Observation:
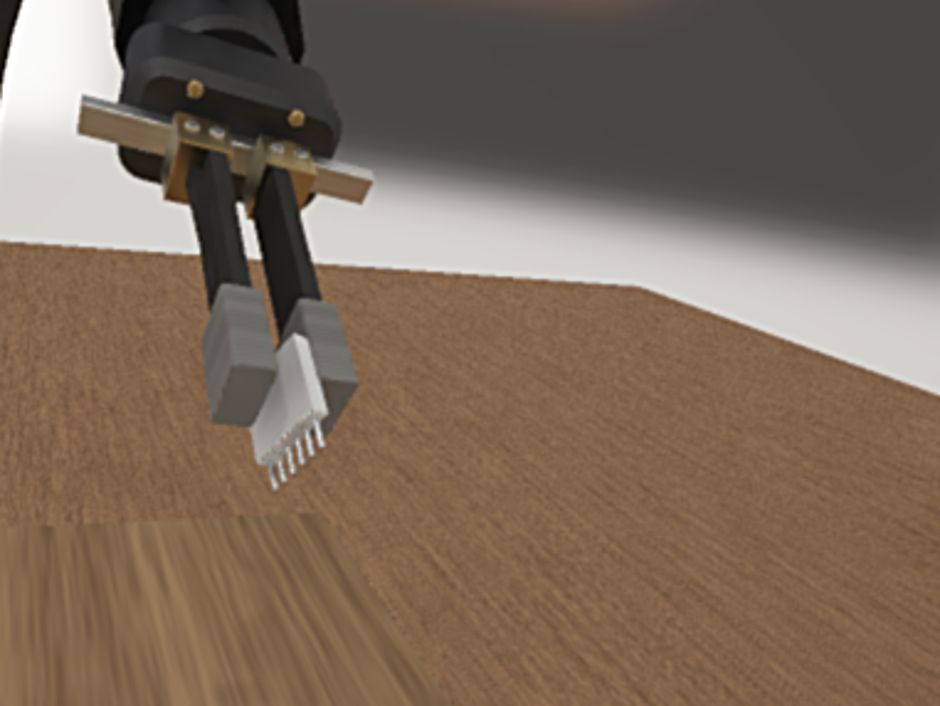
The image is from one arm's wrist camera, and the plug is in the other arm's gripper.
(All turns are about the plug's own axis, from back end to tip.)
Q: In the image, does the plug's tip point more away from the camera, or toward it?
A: toward
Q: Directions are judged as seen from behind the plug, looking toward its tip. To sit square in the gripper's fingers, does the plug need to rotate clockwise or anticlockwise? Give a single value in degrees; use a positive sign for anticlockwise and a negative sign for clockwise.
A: -17
